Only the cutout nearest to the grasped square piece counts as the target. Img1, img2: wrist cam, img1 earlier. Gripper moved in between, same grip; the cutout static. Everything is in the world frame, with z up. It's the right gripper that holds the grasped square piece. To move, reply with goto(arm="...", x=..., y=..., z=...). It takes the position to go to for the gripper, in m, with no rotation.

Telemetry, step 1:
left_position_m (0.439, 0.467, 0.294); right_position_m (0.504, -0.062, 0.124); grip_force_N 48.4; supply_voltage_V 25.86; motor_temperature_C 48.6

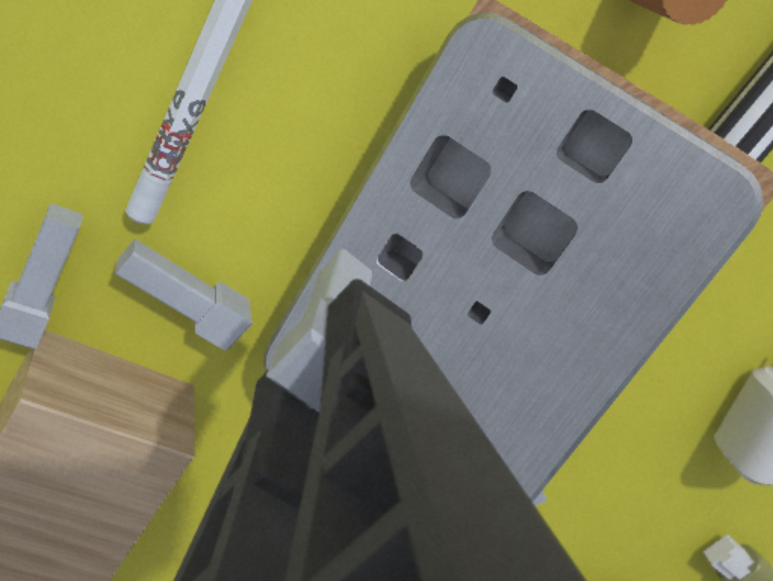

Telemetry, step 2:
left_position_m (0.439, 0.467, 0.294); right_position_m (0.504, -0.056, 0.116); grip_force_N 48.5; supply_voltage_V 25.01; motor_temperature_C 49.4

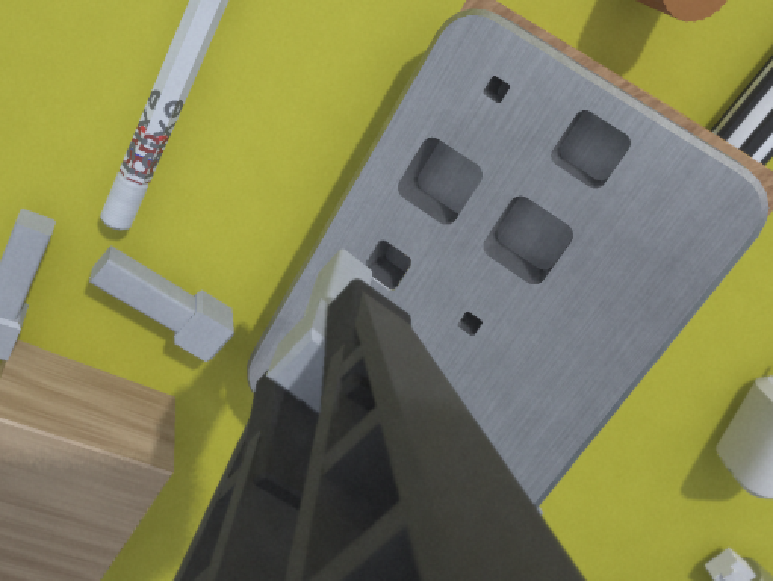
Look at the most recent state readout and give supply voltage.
25.01 V
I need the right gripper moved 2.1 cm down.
goto(arm="right", x=0.504, y=-0.056, z=0.095)
